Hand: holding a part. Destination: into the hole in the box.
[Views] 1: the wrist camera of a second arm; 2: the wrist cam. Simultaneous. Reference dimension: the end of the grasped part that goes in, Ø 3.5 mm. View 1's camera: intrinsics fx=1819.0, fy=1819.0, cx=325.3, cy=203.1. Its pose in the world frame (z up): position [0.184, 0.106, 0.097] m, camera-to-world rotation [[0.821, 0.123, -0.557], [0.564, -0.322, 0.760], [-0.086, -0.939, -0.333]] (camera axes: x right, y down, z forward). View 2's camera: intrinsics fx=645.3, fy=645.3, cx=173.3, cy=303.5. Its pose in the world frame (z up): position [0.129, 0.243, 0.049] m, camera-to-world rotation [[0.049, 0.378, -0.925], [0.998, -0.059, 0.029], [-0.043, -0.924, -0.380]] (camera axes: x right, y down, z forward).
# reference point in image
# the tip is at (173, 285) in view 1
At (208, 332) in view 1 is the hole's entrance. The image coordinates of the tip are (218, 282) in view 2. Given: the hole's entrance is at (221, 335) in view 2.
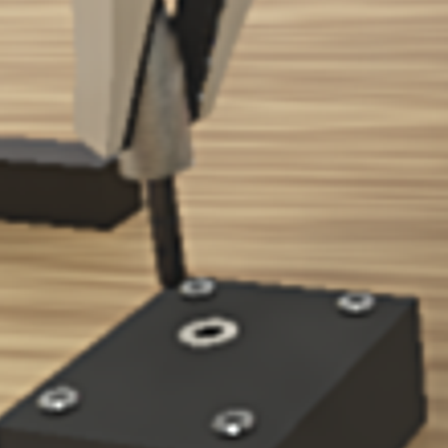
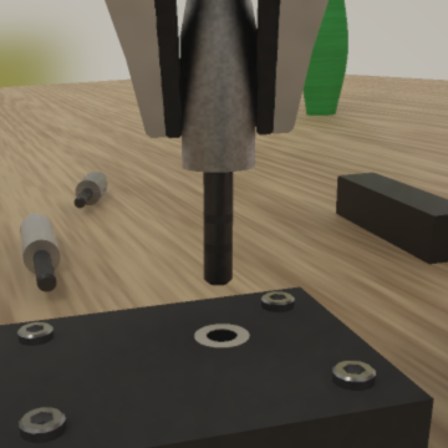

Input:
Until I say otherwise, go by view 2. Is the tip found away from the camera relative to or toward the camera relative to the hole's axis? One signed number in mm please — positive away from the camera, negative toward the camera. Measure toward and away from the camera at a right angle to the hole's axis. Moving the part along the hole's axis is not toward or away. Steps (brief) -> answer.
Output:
View 2: tip at (218, 282), hole at (221, 335)
View 1: tip at (173, 285), hole at (208, 332)
Let g be the gap along the axis, d the offset away from view 2's camera, and s the offset to the right in view 2
s ≈ -0.3 mm
In view 2 it looks 6.5 mm out along the axis: 0.9 g + 0.43 d = 6.5
In view 1 it looks -3.4 mm across the axis (right is positive): -0.68 d + 0.73 s = -3.4
Solving: g = 5.0 mm, d = 4.7 mm
Final answer: 4.7
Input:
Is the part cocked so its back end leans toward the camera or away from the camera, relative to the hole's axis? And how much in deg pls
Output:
2° away
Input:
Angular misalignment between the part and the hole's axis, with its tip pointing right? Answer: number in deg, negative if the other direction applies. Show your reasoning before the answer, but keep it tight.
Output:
Tip at (218, 282)
30 mm back along its center line: (218, 13)
If it were straight, that would be at (213, 13)
The difference has a component of 5.7 px right
At about 9.55 px/mm, that's 5.7 / 9.55 = 0.6 mm
Its back end leans asin(0.6 / 30) = 1° that way, so its tip points left
Final answer: -1
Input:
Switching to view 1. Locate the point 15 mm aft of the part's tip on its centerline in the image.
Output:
(156, 159)
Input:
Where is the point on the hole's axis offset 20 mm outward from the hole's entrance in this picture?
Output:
(189, 165)
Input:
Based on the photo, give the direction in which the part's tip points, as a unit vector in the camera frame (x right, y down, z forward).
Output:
[0.10, 0.95, 0.30]
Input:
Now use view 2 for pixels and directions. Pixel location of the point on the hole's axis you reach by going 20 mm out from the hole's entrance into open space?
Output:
(218, 165)
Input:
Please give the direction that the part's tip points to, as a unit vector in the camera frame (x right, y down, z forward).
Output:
[0.02, 0.94, 0.35]
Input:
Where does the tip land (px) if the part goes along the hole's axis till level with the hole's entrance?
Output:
(218, 320)
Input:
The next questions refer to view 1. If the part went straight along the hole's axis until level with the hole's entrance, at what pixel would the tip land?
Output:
(178, 325)
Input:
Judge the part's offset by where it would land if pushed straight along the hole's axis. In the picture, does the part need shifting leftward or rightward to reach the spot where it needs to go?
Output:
It needs shifting rightward.
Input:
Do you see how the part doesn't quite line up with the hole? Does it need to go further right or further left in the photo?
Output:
It needs to go further right.
